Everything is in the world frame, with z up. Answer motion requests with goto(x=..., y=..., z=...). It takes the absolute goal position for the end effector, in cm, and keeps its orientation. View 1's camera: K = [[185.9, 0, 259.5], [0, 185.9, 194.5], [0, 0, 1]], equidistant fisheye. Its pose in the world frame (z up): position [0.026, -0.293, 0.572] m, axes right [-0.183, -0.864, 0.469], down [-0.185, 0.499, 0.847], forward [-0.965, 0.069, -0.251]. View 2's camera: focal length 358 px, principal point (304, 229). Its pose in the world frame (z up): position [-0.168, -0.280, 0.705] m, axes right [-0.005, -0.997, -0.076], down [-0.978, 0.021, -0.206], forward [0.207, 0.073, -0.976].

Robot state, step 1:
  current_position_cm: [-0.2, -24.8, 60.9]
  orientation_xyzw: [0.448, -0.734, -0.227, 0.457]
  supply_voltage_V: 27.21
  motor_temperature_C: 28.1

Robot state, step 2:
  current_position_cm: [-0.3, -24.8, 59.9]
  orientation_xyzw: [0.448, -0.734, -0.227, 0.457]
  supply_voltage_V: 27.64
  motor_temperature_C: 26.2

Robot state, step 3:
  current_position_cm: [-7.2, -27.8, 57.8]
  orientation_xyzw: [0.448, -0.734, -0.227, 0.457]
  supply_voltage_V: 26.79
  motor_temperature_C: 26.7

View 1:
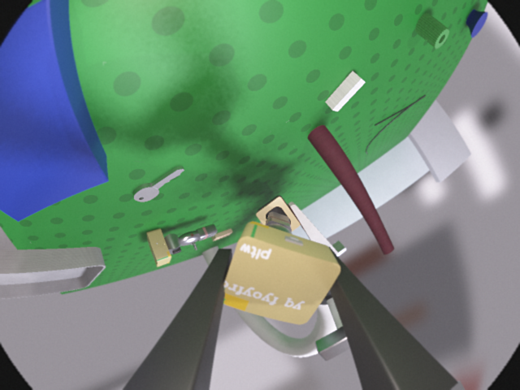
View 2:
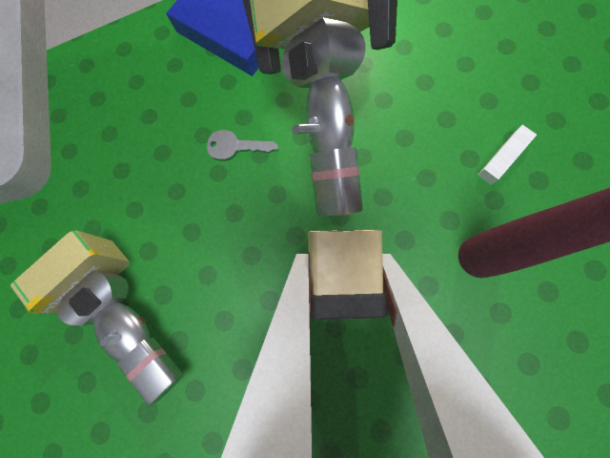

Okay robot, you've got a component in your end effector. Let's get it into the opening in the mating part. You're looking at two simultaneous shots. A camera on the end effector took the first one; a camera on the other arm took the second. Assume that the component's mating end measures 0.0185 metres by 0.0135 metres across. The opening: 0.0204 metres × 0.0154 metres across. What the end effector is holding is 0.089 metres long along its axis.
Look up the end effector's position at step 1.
[-0.2, -24.8, 60.9]
